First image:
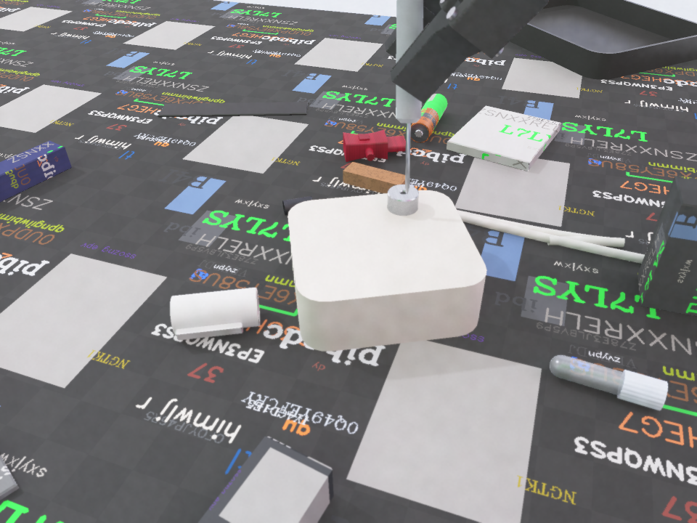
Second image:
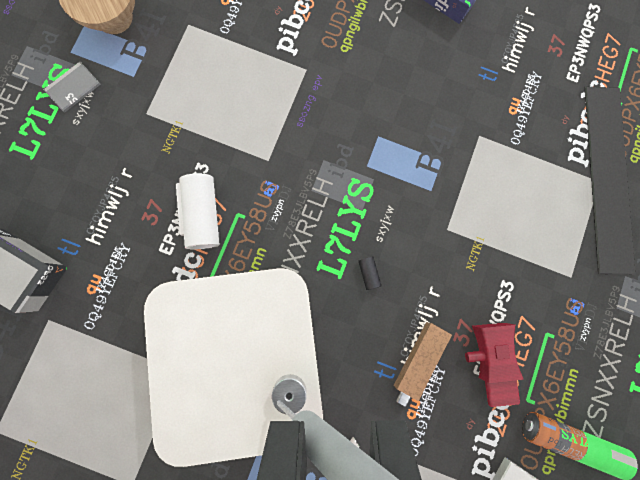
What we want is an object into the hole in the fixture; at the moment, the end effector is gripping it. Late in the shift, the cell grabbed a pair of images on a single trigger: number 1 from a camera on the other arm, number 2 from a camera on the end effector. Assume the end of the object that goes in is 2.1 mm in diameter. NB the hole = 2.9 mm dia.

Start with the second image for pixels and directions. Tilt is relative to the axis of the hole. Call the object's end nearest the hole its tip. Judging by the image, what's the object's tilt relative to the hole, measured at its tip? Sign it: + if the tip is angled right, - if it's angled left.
-20°
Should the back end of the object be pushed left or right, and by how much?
Left, 20°
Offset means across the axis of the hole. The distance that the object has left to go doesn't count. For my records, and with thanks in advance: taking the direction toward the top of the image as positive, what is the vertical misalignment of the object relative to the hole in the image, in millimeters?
-1.3 mm
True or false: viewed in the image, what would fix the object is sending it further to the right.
True
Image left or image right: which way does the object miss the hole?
Image left
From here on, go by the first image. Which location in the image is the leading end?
(407, 194)
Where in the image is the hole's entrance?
(403, 192)
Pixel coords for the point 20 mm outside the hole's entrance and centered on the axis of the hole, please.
(405, 153)
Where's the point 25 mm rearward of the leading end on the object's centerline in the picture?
(408, 138)
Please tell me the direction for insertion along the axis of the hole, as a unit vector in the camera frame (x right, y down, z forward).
[0.01, 0.78, 0.62]
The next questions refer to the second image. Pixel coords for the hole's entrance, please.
(289, 396)
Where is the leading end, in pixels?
(277, 401)
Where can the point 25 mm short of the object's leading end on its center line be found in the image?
(296, 419)
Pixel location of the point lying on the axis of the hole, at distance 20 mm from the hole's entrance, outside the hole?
(286, 411)
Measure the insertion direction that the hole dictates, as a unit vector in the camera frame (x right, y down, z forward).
[-0.04, 0.13, 0.99]
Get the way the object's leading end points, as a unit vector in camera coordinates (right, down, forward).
[-0.37, 0.12, 0.92]
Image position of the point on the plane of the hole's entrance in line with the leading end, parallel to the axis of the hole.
(277, 400)
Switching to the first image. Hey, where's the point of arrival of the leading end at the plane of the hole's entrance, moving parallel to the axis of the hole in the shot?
(407, 197)
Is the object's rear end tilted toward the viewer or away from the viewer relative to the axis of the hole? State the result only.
away
